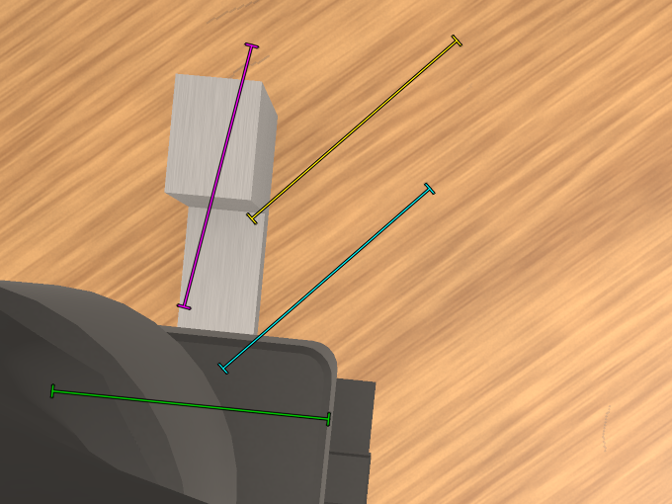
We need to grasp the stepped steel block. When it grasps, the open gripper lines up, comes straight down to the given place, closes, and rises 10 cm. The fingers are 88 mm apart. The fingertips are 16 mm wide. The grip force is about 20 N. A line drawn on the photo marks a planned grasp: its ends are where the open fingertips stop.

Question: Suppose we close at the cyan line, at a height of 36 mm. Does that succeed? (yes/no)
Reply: no
